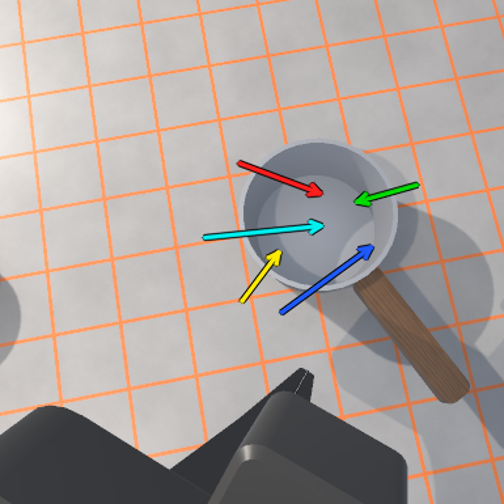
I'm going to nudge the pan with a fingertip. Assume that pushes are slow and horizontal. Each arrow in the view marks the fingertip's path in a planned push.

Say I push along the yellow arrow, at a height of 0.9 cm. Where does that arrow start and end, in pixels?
From [242, 301] to [278, 252]

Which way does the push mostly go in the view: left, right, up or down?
up

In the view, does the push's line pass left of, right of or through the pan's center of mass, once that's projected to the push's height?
Left of it

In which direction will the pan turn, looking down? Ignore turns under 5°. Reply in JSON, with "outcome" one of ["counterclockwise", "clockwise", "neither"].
{"outcome": "clockwise"}
